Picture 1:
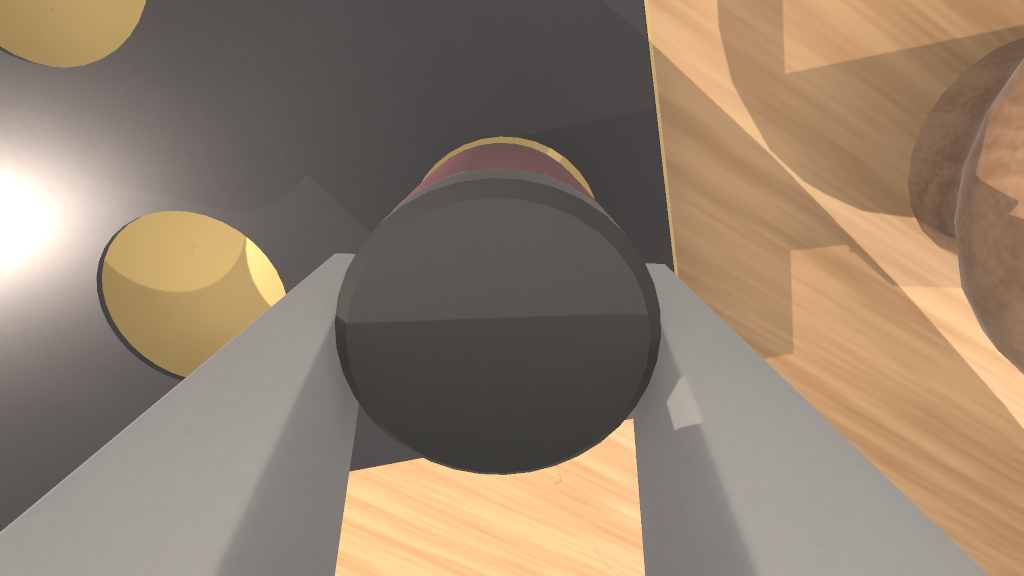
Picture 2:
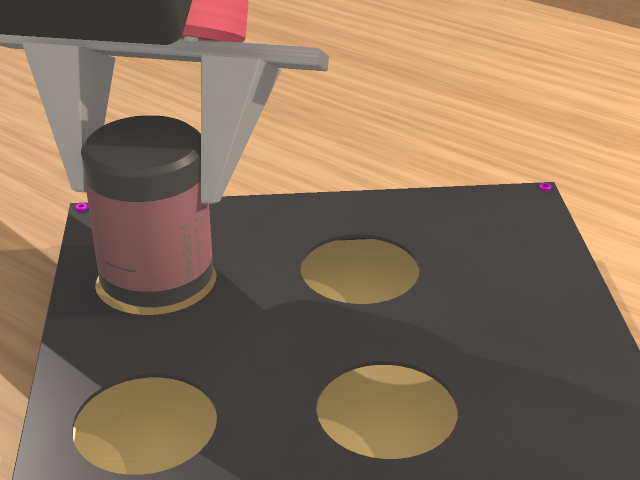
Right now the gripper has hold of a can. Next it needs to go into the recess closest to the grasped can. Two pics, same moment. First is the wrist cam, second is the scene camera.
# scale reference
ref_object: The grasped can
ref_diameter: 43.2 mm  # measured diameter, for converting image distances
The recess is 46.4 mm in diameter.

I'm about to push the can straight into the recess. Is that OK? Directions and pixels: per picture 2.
Yes. It's lined up and straight, so slide it straight in.
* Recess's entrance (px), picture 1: (504, 237)
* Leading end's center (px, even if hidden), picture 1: (502, 236)
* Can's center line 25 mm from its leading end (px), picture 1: (500, 268)
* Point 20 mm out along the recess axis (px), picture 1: (504, 262)
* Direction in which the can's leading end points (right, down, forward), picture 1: [-0.01, -0.34, 0.94]
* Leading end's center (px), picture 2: (156, 276)
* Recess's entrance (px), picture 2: (156, 277)
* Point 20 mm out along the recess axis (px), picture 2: (151, 234)
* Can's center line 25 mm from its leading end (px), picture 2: (151, 221)
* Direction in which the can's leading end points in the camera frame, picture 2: [0.00, 0.83, 0.56]
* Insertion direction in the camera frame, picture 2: [0.00, 0.83, 0.56]
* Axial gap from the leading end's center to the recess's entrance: 1.1 mm
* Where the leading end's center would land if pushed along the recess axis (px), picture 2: (157, 278)
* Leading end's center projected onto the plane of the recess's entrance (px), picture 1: (502, 235)
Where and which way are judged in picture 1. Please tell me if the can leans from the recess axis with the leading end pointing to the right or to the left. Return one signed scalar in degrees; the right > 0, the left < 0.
0.1
